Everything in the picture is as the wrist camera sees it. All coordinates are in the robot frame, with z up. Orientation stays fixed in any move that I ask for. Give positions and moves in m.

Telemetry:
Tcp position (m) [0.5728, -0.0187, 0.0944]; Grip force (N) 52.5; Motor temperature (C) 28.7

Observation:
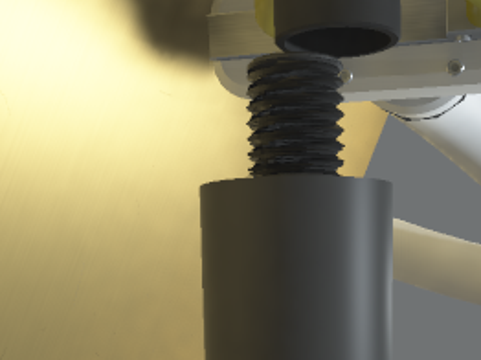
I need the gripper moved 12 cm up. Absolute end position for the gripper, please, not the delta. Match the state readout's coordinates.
[0.5728, -0.0187, 0.2144]
